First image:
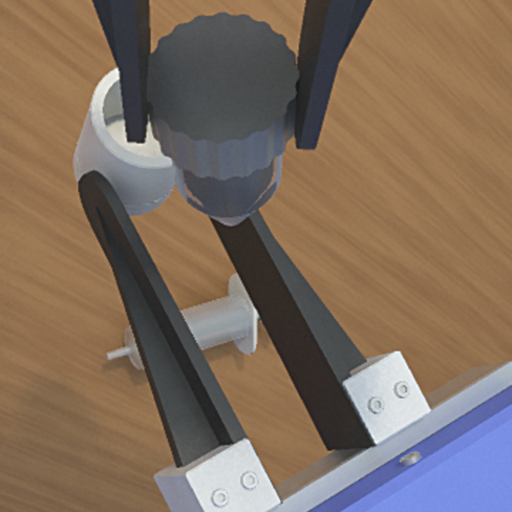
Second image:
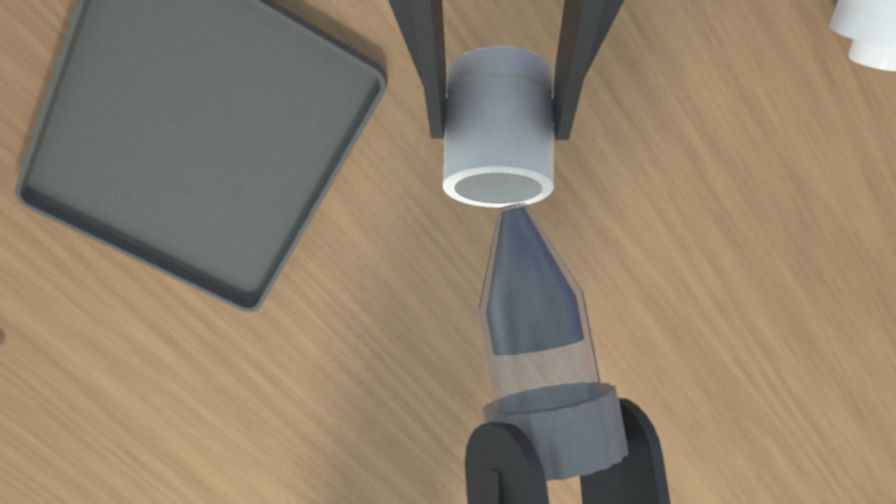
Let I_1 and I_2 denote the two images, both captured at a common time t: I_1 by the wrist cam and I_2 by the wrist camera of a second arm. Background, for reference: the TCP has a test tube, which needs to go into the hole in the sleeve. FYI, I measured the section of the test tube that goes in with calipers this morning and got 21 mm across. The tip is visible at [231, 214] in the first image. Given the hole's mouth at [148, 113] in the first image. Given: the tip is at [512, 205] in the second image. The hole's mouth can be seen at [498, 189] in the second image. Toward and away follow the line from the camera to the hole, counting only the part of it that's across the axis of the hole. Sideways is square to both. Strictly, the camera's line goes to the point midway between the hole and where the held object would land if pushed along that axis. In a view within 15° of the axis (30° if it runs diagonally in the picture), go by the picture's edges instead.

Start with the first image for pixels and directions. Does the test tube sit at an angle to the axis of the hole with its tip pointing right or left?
Right

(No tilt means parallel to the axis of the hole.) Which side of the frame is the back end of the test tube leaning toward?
Left

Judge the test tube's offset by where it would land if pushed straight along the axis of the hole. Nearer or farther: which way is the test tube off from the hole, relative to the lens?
Nearer
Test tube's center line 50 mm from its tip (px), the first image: [220, 76]
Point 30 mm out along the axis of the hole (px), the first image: [177, 48]
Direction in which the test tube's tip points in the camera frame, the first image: [0.09, 0.39, 0.92]
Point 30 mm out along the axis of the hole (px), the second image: [496, 309]
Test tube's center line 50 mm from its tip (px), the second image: [559, 458]
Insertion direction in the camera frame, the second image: [0.03, -0.96, 0.28]
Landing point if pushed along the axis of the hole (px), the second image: [513, 131]
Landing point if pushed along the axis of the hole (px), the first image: [212, 239]
